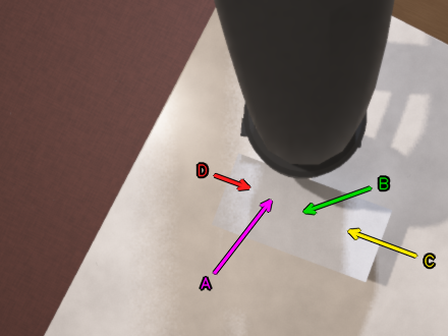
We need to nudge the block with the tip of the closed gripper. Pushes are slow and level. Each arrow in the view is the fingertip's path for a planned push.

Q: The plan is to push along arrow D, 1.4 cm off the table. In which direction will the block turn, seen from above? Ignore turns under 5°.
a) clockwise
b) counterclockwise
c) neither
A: c
